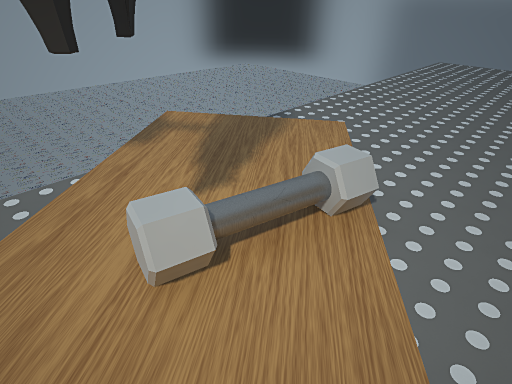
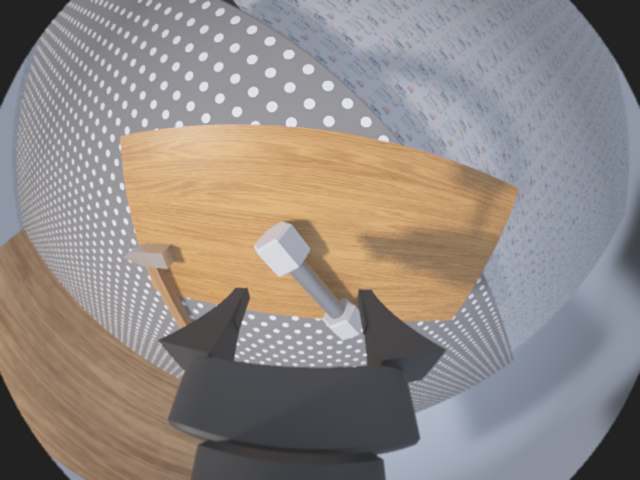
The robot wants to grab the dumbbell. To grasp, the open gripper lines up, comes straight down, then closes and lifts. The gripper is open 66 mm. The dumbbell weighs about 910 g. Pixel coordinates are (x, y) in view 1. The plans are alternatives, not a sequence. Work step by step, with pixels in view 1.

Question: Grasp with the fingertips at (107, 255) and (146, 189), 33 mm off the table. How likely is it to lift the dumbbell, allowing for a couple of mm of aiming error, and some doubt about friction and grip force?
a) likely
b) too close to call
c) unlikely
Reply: Way in: clear.
The fingers overlap it by 11 mm from their tips.
They meet a corner or a slope.
That's too steep for friction to hold.
Answer: c

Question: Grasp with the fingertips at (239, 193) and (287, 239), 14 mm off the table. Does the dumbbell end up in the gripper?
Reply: Way in: clear.
The fingers overlap it by 21 mm from their tips.
Width at the pads: 24 mm
Once gripped, the pads press on it head-on.
Weight: about 910 g
Center of mass: (267, 203), 4 mm horizontally from the middle of where it's gripped
The pads can hold that.
Answer: Yes

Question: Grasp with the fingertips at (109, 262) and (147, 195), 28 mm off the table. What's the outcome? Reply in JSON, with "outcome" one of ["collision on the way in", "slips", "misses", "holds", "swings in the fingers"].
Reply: Way in: clear.
The fingers overlap it by 17 mm from their tips.
They meet a corner or a slope.
That's too steep for friction to hold.
Answer: {"outcome": "slips"}

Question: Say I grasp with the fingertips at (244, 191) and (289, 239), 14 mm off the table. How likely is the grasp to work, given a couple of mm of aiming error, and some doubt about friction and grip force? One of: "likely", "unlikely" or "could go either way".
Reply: Way in: clear.
The fingers overlap it by 21 mm from their tips.
Width at the pads: 24 mm
Once gripped, the pads press on it about 5° from head-on.
Weight: about 910 g
Center of mass: (267, 203), 1 mm horizontally from the middle of where it's gripped
The pads can hold that.
Answer: likely

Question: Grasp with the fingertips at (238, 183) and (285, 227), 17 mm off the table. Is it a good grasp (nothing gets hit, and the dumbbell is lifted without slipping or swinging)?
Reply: Way in: clear.
The fingers overlap it by 17 mm from their tips.
Width at the pads: 23 mm
Once gripped, the pads press on it head-on.
Weight: about 910 g
Center of mass: (267, 203), 1 mm horizontally from the middle of where it's gripped
The pads can hold that.
Answer: Yes.

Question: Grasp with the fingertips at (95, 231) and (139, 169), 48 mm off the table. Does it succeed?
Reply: Way in: clear.
Between the pads: nothing. They close 6 mm short of it.
Answer: No

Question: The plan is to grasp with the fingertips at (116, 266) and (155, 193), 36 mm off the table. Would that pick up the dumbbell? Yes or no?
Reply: Way in: clear.
The fingers overlap it by 9 mm from their tips.
They meet a corner or a slope.
That's too steep for friction to hold.
Answer: No

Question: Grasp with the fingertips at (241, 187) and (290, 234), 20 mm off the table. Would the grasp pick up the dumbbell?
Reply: Way in: clear.
The fingers overlap it by 14 mm from their tips.
Width at the pads: 24 mm
Once gripped, the pads press on it head-on.
Weight: about 910 g
Center of mass: (267, 203), 4 mm horizontally from the middle of where it's gripped
The pads can hold that.
Answer: Yes
